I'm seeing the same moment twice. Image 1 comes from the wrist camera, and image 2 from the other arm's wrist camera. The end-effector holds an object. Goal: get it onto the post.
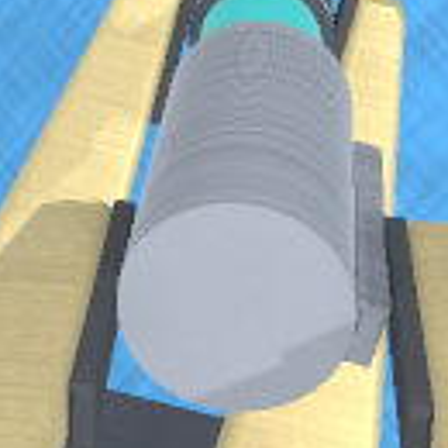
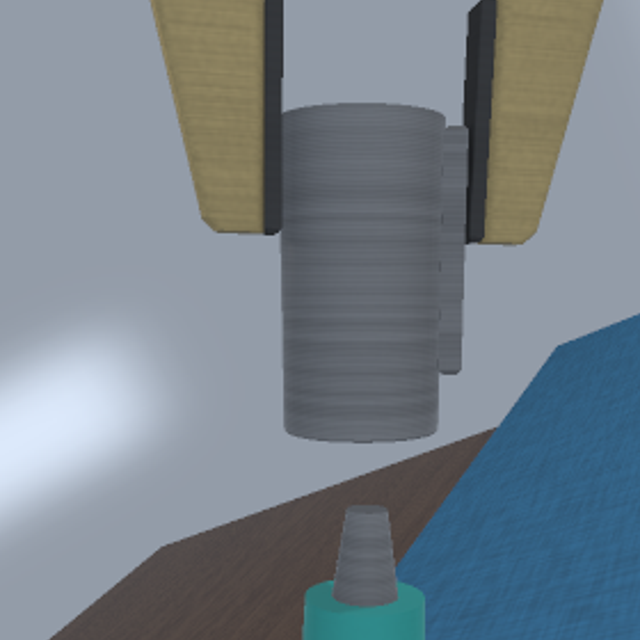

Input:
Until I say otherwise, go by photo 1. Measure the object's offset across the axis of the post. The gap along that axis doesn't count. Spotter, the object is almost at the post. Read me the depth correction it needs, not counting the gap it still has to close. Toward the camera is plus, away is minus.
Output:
-7.8 mm

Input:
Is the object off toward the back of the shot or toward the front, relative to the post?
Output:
Toward the front
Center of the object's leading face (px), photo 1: (260, 103)
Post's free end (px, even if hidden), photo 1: (252, 139)
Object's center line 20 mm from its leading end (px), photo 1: (246, 215)
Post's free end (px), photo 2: (367, 509)
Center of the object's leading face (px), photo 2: (361, 430)
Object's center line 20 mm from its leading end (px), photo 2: (361, 247)
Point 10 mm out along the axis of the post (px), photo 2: (369, 416)
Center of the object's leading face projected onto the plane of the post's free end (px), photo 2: (359, 493)
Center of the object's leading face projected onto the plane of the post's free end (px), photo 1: (263, 70)
